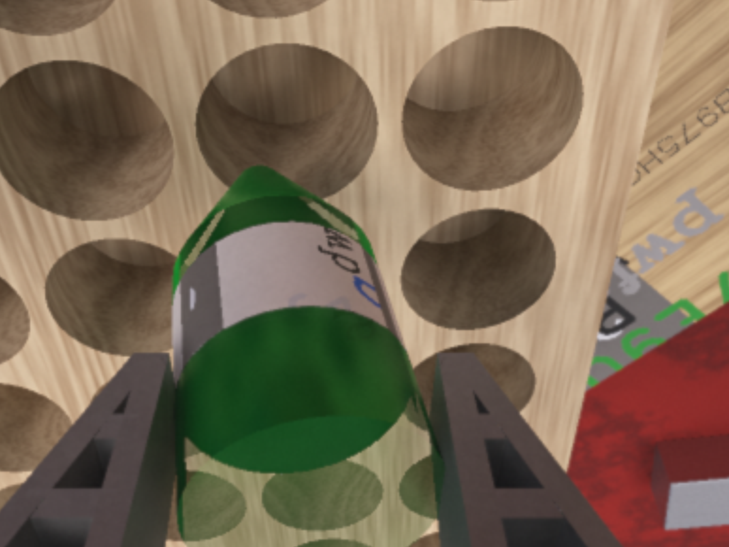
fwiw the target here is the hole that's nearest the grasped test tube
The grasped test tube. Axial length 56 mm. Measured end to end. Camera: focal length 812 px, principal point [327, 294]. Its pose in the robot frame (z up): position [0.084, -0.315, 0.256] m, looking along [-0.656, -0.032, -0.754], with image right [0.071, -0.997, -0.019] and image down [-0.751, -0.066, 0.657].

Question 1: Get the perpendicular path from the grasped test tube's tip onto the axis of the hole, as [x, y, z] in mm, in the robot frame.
[7.4, -3.9, -0.4]
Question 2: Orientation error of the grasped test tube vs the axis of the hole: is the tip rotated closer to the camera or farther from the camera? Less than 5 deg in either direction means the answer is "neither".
neither
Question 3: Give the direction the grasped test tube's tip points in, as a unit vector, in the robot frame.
[-0.03, 0.17, -0.98]
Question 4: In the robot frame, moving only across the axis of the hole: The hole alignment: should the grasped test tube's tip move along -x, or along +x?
+x
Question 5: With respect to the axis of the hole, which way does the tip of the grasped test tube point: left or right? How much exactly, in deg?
Left, 6 deg
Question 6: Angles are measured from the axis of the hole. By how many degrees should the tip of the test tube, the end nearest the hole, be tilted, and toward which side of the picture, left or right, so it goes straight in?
6° to the right
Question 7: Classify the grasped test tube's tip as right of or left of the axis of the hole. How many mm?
Left, 4.2 mm
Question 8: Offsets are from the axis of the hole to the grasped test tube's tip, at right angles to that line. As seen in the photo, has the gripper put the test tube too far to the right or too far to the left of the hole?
It has put it too far to the left.
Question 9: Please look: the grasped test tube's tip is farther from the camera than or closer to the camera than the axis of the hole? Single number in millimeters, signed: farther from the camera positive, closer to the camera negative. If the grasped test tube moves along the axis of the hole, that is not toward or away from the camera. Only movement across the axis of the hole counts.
7.3
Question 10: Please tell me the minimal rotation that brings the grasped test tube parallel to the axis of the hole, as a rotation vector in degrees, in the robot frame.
[-5, -1, 0]
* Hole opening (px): [287, 130]
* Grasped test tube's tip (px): [258, 184]
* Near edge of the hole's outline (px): [286, 43]
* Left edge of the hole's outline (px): [195, 131]
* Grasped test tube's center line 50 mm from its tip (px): [306, 457]
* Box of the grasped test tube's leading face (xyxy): [237, 165, 280, 202]
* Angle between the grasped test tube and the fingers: 9 deg
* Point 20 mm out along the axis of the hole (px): [291, 212]
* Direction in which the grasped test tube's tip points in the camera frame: [-0.16, -0.63, 0.76]
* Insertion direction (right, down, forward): [-0.06, -0.65, 0.76]
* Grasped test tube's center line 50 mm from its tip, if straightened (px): [257, 465]
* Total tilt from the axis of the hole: 6 deg
